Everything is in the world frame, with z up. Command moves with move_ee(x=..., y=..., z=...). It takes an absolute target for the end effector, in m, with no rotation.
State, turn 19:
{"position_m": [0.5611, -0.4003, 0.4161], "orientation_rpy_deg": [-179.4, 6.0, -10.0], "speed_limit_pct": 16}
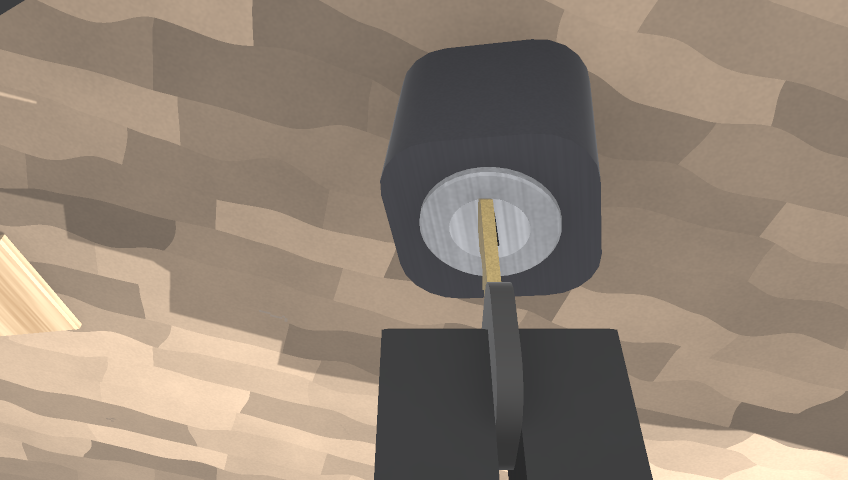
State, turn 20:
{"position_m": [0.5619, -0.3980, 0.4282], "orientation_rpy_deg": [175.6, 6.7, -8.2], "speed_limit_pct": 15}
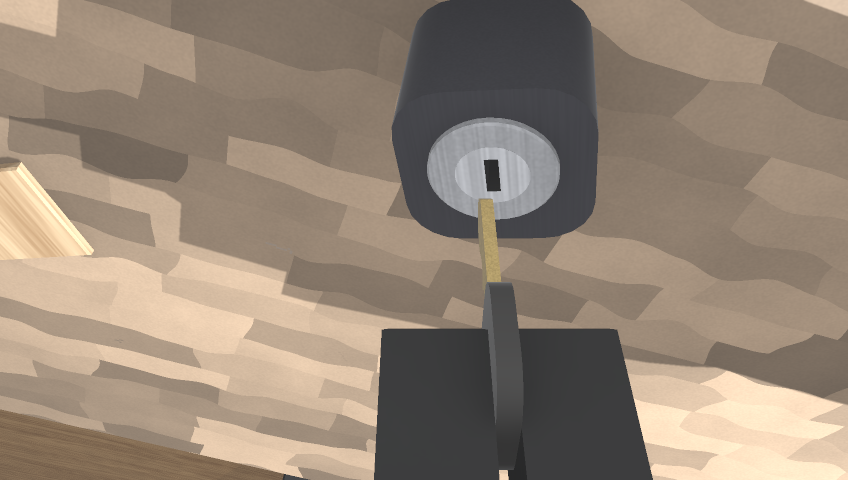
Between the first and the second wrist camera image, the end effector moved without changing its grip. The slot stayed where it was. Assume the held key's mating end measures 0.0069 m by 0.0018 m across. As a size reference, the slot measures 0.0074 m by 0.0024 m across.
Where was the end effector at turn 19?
[0.5611, -0.4003, 0.4161]
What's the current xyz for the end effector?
[0.5619, -0.3980, 0.4282]
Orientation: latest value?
[175.6, 6.7, -8.2]
